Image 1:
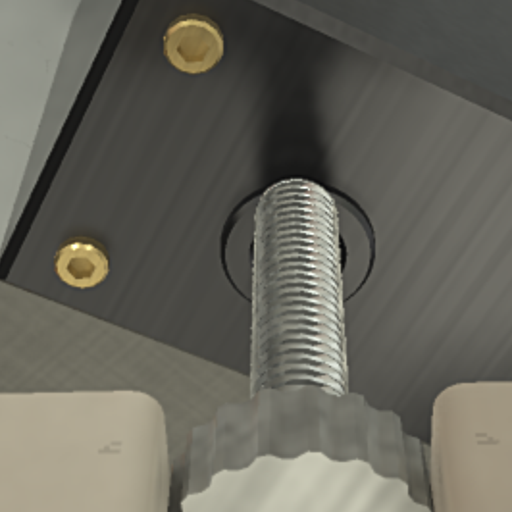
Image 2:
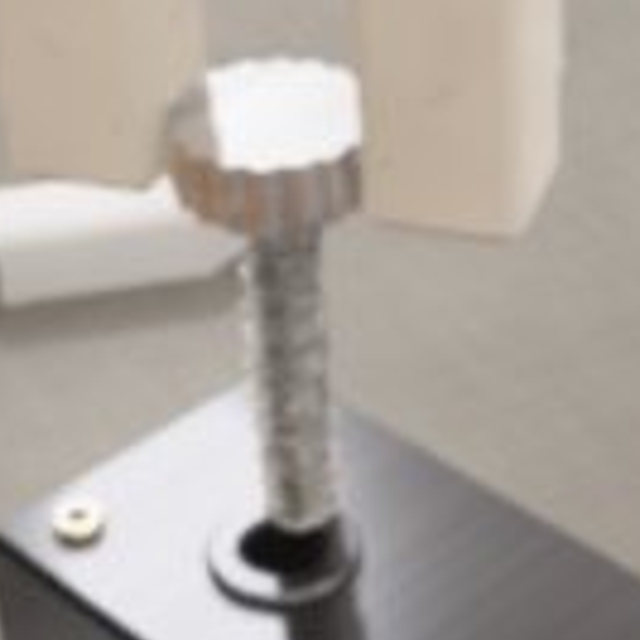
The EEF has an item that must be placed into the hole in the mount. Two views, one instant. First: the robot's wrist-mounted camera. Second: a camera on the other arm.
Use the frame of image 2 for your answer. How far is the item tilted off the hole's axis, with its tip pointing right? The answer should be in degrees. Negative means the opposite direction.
0.0
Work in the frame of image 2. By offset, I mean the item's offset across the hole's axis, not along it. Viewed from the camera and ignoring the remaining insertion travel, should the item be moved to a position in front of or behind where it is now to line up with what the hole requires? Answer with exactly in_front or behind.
in_front
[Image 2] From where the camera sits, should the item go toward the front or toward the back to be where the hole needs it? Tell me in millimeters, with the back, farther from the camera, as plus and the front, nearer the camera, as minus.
-4.0 mm
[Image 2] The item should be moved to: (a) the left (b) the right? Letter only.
a
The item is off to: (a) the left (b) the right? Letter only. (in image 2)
b
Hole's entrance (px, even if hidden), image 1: (297, 256)
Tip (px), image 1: (296, 211)
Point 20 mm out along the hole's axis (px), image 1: (301, 437)
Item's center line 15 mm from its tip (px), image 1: (298, 338)
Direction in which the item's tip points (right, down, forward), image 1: [-0.01, -0.55, 0.84]
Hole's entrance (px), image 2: (282, 544)
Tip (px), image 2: (300, 504)
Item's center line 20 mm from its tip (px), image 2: (283, 281)
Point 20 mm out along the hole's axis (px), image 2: (264, 321)
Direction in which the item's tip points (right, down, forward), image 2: [0.03, 0.78, 0.62]
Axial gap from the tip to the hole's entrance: 0.5 mm
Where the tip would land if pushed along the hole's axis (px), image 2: (300, 509)
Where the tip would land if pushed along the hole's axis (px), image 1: (295, 208)
